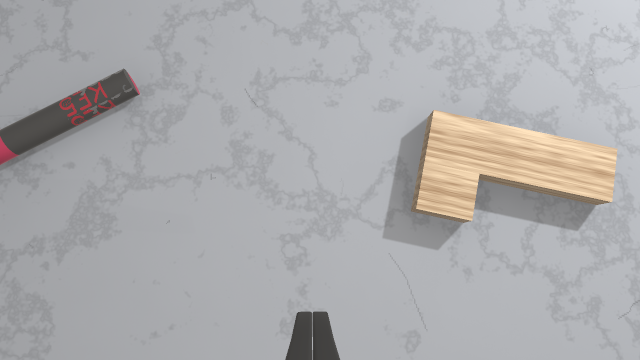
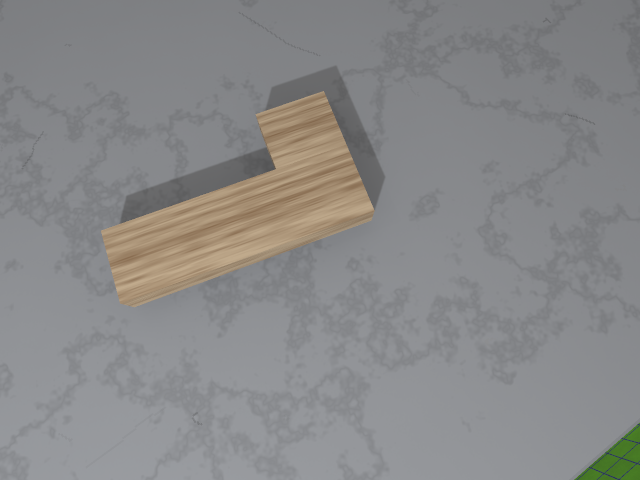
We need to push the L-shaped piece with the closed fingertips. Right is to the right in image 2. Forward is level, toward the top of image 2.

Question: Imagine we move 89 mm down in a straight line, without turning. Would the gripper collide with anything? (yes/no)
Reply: yes
